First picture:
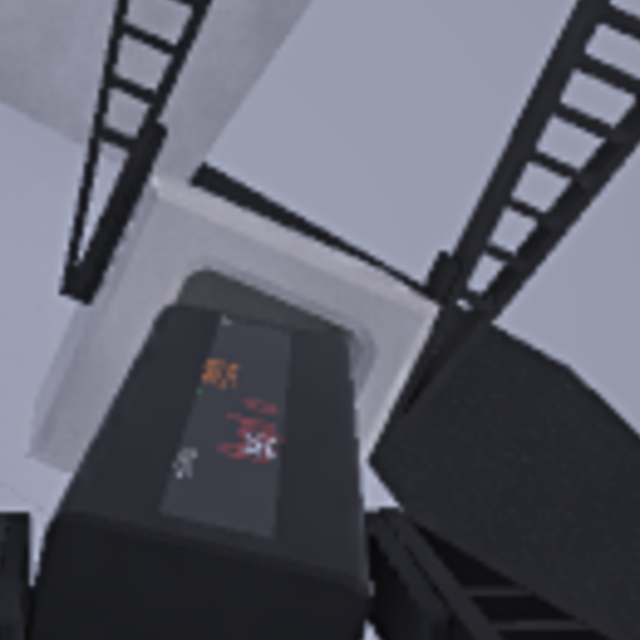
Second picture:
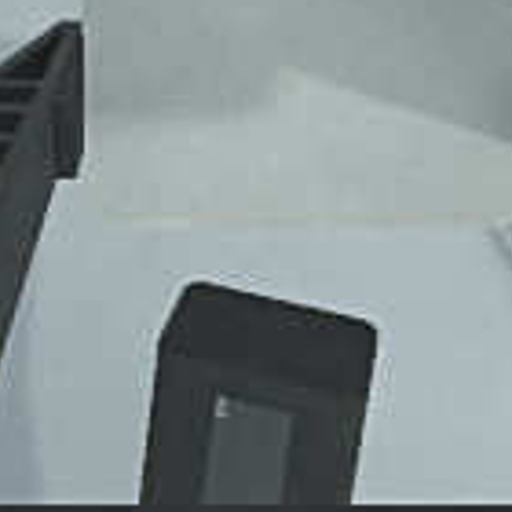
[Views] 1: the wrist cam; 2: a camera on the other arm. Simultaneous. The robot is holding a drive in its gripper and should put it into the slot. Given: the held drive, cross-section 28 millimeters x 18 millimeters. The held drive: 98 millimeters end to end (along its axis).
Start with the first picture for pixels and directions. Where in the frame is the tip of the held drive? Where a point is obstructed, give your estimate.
[244, 378]
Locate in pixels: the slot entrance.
[255, 361]
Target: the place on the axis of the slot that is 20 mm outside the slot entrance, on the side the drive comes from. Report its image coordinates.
[270, 385]
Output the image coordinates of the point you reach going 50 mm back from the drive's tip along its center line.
[223, 479]
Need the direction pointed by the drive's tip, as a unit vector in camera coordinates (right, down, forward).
[0.14, -0.22, 0.97]
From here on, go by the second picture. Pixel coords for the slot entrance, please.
[305, 174]
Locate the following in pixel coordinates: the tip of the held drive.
[271, 332]
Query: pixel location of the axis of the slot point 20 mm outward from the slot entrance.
[304, 318]
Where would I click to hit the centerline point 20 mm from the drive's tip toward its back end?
[253, 460]
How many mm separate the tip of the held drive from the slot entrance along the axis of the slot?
22.2 mm
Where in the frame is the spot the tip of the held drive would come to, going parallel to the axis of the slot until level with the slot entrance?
[273, 173]
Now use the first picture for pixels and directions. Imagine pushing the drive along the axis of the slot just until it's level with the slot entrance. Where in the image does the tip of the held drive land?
[230, 352]
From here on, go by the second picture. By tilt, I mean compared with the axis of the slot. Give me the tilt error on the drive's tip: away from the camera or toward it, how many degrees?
Toward the camera, 5°
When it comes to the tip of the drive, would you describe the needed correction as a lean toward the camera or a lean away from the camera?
Away
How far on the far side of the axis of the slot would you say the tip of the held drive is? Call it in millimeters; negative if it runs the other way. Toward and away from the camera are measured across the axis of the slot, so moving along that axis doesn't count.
0.0
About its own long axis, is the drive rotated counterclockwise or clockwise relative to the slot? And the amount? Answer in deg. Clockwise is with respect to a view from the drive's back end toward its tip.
Counterclockwise, 13 degrees
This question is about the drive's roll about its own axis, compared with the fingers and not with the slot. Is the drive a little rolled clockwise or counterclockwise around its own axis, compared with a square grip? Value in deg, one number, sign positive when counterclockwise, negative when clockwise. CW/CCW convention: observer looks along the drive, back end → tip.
-11
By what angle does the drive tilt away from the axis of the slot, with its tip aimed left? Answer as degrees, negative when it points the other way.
-7
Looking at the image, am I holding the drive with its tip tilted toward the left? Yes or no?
No
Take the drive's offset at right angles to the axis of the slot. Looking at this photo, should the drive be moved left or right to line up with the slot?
It should be moved right.
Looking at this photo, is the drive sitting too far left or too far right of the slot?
It's sitting too far left.
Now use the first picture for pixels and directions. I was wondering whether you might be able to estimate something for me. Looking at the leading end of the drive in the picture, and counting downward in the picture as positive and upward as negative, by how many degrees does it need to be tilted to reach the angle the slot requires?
+3°
